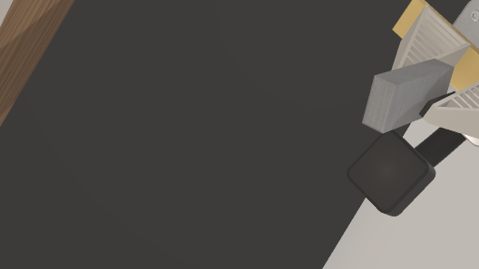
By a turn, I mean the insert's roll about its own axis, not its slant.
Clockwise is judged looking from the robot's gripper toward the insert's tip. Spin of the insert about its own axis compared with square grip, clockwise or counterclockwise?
clockwise
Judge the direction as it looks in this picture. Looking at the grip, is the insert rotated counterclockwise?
yes
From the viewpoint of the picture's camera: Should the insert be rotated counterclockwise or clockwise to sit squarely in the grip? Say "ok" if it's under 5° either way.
clockwise
